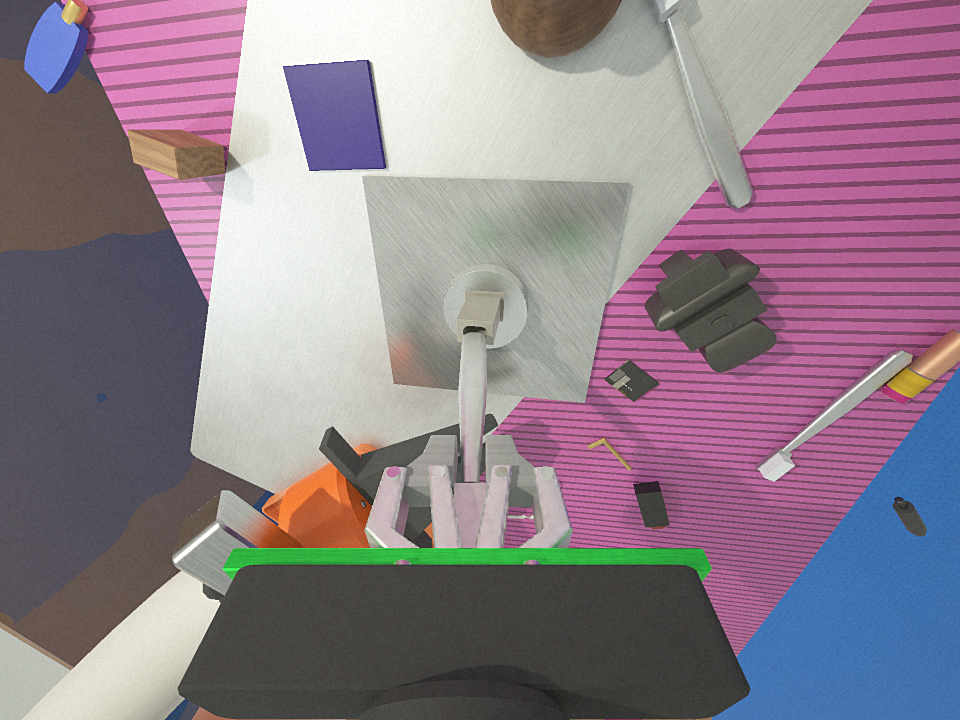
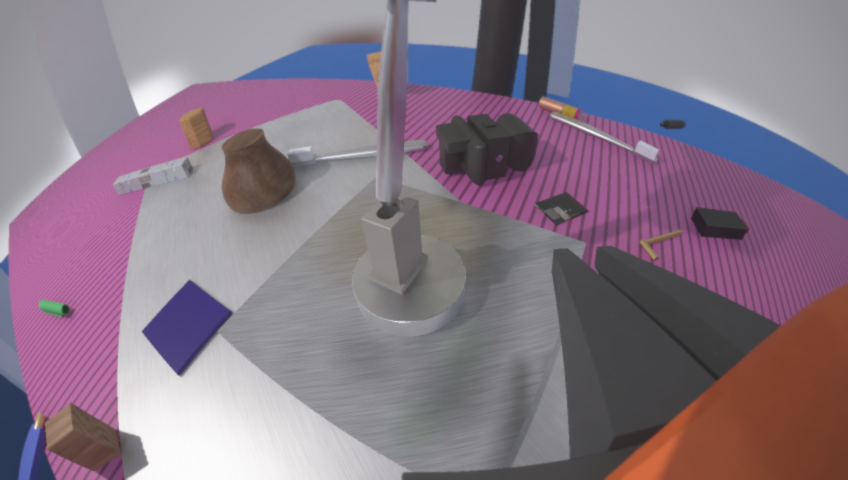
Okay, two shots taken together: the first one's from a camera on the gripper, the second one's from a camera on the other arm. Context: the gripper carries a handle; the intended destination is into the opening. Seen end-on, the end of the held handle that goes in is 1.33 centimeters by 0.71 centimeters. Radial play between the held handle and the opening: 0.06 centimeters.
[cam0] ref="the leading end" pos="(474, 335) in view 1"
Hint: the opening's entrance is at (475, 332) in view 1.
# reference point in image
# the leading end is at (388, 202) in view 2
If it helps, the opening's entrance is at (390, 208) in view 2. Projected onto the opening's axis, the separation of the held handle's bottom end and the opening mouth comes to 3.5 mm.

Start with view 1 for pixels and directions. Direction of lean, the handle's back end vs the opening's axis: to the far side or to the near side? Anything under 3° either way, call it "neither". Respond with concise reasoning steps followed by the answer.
Leading end at (474, 335)
50 mm back along its center line: (472, 393)
If it were straight, that would be at (455, 387)
The difference has a component of 0.6 px to the far side
At about 1.71 px/mm, that's 0.6 / 1.71 = 0.4 mm
Its back end leans asin(0.4 / 50) = 0° that way
So: neither

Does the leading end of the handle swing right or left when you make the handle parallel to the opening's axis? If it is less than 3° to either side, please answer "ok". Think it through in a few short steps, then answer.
Leading end at (474, 335)
50 mm back along its center line: (472, 393)
If it were straight, that would be at (455, 387)
The difference has a component of 17.9 px right
At about 2.18 px/mm, that's 17.9 / 2.18 = 8.2 mm
Its back end leans asin(8.2 / 50) = 9° that way, so its leading end points left
So: Right

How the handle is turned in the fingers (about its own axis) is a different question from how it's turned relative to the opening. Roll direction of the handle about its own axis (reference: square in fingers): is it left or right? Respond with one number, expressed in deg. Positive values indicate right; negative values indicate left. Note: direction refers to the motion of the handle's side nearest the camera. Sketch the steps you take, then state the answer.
Across its leading end, its midline runs from (467, 335) to (481, 335)
Square in the fingers, that would run from (467, 335) to (481, 335)
So it's rolled about 0°
So: 0

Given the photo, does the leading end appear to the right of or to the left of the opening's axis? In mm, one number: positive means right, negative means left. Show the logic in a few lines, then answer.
Leading end at (474, 335), opening at (475, 332)
Gap along the axis ≈ 3.5 mm
Pushed straight in, it lands at (475, 332)
Its miss has a component of 0.0 px right
Scale that way ≈ 1.73 px/mm
Offset = 0.0 / 1.73 = 0.0 mm
So: 0.0
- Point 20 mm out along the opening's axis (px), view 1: (468, 350)
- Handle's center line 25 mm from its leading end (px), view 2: (390, 147)
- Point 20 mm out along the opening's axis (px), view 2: (384, 169)
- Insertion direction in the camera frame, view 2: [0.05, 0.71, 0.70]
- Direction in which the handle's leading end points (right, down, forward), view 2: [-0.08, 0.78, 0.62]
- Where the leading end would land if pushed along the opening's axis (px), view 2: (389, 208)
